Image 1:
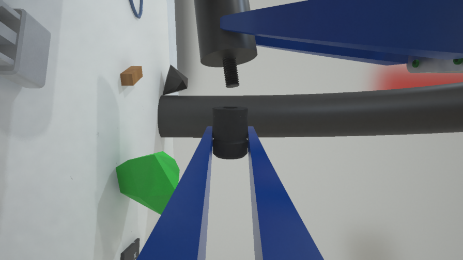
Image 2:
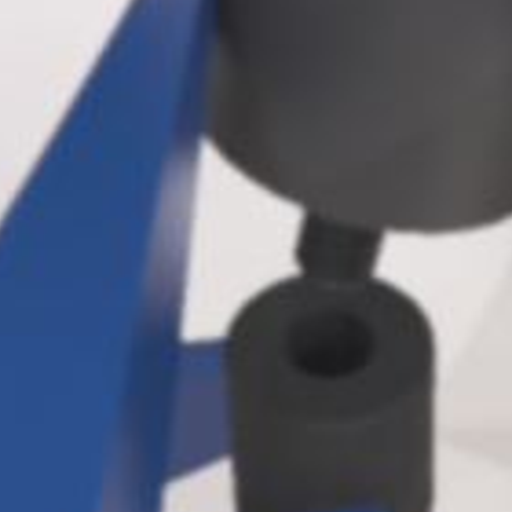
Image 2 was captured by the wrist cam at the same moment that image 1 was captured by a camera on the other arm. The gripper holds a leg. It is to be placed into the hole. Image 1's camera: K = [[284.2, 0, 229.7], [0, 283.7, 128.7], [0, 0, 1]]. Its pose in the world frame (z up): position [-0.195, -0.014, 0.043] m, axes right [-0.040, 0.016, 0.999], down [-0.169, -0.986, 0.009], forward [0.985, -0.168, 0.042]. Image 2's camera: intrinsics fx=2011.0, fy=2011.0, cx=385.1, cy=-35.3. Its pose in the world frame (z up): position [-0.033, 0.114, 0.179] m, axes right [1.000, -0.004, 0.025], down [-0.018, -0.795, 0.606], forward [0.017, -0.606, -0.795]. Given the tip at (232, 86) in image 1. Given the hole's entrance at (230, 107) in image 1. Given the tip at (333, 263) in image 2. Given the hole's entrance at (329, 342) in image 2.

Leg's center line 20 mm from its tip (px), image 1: (228, 51)
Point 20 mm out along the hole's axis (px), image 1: (230, 71)
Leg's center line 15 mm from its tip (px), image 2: (370, 127)
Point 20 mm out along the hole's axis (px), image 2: (324, 185)
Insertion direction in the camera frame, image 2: [0.00, 0.80, 0.59]
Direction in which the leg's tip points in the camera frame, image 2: [-0.22, 0.85, 0.47]
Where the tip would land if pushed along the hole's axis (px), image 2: (336, 354)
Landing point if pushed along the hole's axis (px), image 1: (232, 107)
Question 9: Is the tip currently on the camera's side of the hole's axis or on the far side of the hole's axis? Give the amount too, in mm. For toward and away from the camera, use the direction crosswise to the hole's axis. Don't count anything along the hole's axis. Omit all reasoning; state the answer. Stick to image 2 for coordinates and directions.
1 mm to the camera's side
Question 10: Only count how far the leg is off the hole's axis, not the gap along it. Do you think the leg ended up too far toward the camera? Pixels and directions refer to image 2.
Yes
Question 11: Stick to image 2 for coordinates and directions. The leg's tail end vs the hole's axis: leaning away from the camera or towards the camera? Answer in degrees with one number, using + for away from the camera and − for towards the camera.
7
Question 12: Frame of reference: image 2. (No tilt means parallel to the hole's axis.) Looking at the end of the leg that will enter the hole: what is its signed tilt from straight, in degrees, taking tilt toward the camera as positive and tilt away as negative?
7°
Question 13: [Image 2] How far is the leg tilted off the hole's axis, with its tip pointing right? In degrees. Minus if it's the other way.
-13
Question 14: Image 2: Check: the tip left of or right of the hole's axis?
Right
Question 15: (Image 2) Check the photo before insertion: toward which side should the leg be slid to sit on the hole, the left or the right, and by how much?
The left, 1 mm
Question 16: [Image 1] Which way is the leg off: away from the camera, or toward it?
away
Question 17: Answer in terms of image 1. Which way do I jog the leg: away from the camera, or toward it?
toward
